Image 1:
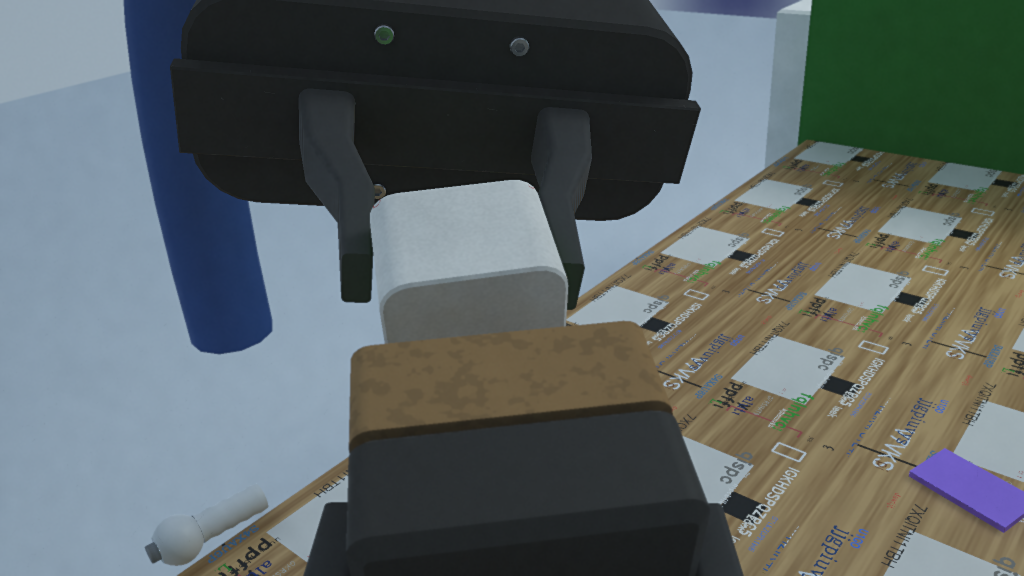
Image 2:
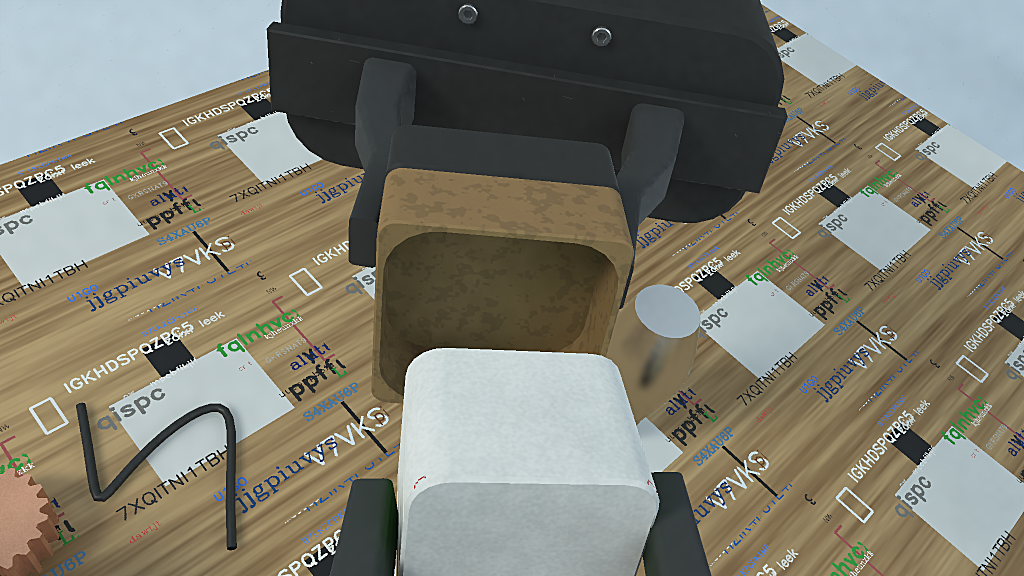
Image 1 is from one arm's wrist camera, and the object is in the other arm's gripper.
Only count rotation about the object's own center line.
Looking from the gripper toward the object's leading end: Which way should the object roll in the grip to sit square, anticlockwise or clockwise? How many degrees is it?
Anticlockwise, 9 degrees
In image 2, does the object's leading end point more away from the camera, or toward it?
Away
